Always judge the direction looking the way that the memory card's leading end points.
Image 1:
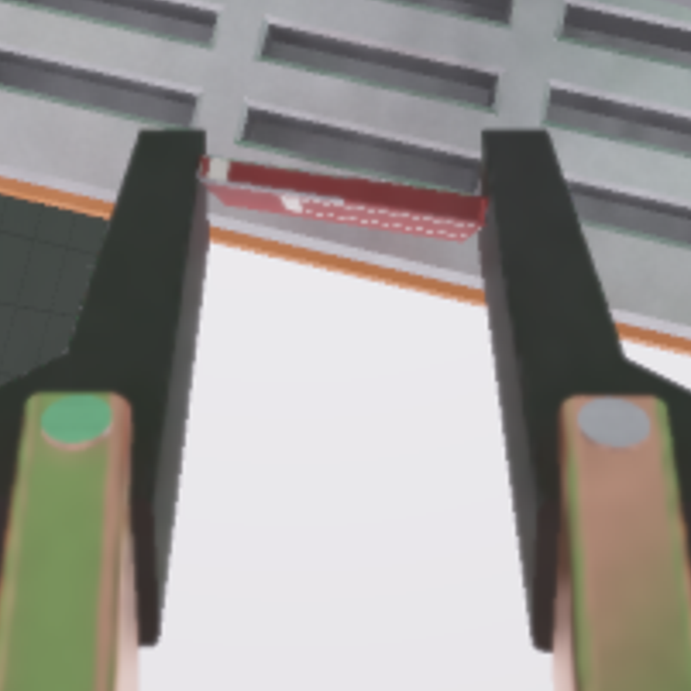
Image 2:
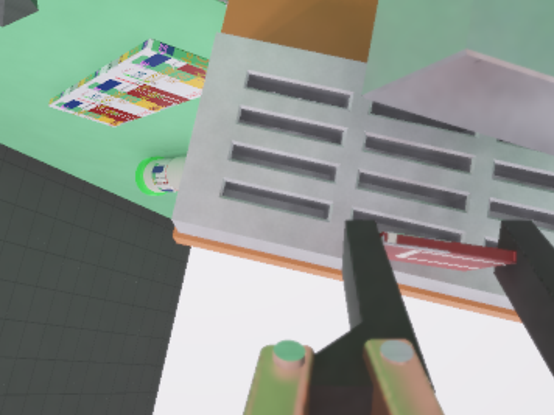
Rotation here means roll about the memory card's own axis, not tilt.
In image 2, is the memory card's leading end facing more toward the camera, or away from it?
away
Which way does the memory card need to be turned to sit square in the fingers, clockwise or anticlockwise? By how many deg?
9° anticlockwise
